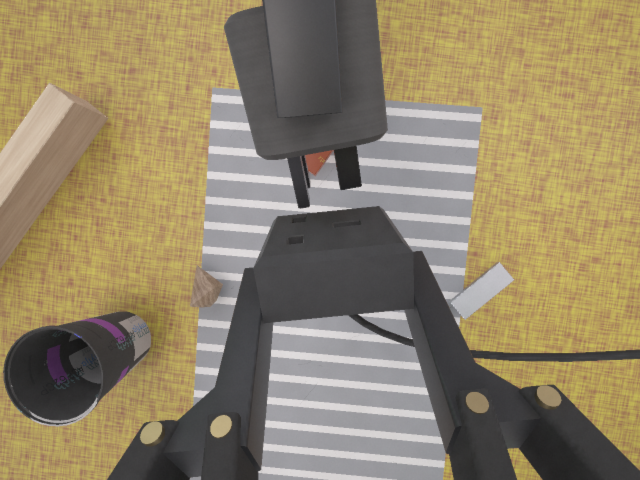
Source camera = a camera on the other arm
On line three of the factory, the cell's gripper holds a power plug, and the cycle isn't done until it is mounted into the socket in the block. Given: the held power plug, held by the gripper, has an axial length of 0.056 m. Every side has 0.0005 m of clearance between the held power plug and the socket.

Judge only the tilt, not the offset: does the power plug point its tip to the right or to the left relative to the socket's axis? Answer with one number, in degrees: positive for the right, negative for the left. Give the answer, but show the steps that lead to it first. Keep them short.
Tip at (330, 191)
20 mm back along its center line: (320, 135)
If it were straight, that would be at (325, 134)
The difference has a component of 4.4 px to the left
At about 2.89 px/mm, that's 4.4 / 2.89 = 1.5 mm
Its rear end leans asin(1.5 / 20) = 4° that way, so its tip points to the right
=> 4
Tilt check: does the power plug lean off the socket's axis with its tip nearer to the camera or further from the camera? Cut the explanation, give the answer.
Further
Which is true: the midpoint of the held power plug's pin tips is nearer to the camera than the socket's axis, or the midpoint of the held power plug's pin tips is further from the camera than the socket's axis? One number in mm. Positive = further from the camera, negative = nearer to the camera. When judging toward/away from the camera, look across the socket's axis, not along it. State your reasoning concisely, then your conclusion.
Tip at (330, 191), socket at (324, 225)
Gap along the axis ≈ 8.9 mm
Pushed straight in, it lands at (332, 214)
Its miss has a component of 10.7 px further from the camera
Scale that way ≈ 0.8 px/mm
Offset = 10.7 / 0.8 = 13.4 mm
=> 13.4
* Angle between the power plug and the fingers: 8°
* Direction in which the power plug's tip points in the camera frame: [0.17, 0.88, 0.43]
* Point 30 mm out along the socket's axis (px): (315, 134)
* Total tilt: 7°
